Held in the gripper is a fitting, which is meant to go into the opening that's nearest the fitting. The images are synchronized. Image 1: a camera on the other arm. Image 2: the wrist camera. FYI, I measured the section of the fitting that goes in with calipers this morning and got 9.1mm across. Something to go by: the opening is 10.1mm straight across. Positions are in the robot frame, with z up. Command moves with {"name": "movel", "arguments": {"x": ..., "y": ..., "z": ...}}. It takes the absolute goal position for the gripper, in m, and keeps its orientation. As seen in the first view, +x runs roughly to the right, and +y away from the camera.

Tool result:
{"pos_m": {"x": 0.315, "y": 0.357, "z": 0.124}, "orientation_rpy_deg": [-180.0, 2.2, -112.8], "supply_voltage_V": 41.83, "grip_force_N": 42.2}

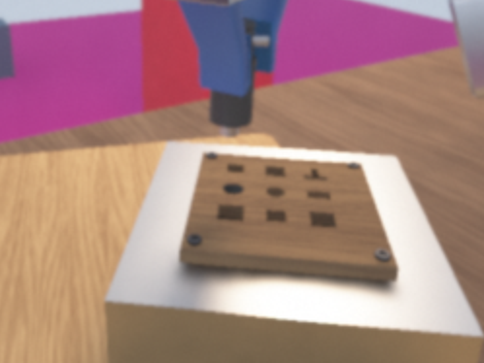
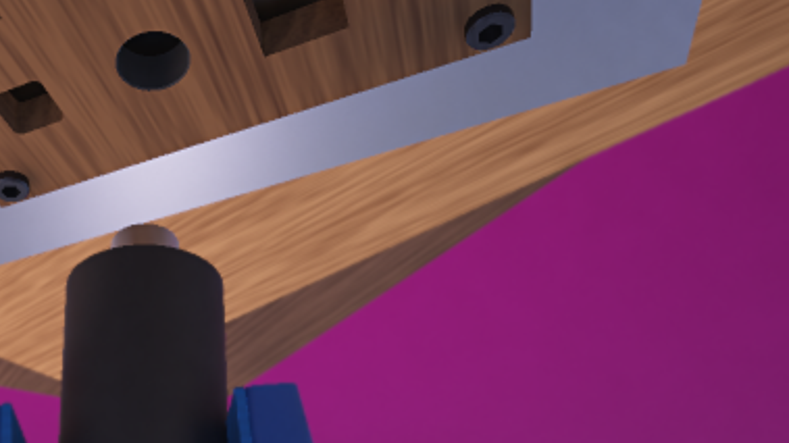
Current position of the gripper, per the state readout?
{"x": 0.315, "y": 0.357, "z": 0.124}
